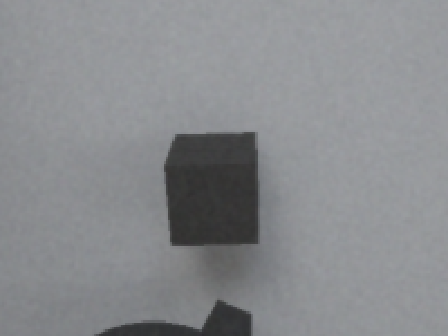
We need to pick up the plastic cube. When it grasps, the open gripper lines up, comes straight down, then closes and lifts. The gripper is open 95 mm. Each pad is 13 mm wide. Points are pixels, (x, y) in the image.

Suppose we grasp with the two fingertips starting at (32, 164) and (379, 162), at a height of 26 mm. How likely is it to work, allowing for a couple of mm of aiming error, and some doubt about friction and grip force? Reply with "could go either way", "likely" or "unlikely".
could go either way
